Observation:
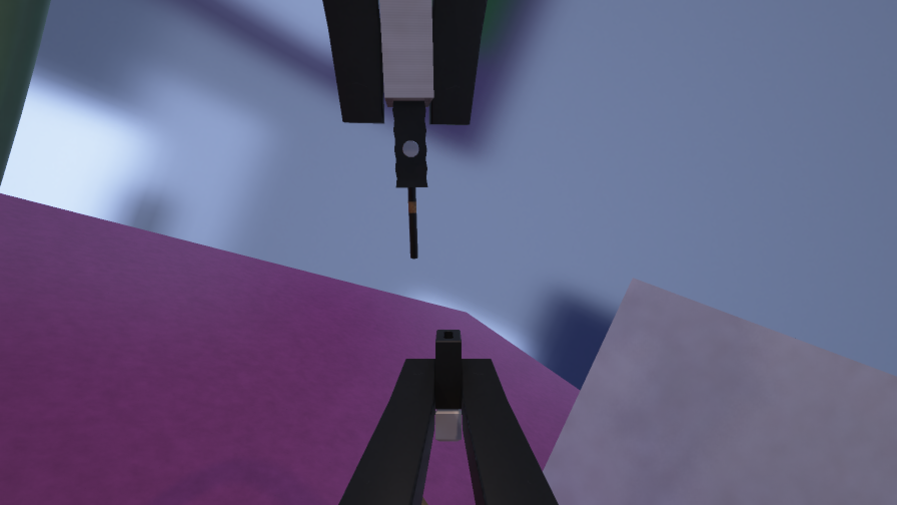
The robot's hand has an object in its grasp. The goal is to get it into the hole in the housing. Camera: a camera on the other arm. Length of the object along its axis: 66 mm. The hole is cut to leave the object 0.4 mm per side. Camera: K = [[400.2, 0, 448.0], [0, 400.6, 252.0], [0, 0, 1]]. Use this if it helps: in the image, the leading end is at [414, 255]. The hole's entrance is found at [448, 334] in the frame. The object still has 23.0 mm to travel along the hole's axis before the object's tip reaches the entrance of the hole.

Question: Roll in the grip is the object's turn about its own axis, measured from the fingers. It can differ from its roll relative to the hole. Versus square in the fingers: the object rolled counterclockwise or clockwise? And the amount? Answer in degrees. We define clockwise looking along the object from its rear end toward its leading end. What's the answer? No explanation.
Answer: 0.1° counterclockwise
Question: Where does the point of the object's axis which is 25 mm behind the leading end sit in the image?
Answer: [410, 155]
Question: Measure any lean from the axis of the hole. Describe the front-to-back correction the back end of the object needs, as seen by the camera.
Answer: Leaning away from the camera
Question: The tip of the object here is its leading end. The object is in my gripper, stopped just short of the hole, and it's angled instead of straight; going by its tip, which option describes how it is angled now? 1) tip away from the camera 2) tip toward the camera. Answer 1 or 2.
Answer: 1
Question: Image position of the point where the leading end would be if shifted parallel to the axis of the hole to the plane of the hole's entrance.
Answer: [414, 343]
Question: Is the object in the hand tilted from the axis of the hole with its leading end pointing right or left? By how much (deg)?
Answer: 1.2° right
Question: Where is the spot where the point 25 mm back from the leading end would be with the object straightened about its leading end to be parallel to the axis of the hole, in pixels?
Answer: [413, 157]
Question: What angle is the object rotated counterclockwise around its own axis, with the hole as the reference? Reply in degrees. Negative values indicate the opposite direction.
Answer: 6.3
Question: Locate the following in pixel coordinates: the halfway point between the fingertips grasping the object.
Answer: [407, 123]
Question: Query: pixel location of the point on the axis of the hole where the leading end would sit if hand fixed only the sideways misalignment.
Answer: [448, 253]
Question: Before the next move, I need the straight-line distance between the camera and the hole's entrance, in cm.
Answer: 11.5 cm
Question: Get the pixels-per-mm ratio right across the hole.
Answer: 3.5
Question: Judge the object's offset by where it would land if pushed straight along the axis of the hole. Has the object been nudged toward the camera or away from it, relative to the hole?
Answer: Toward it
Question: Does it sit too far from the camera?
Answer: No.
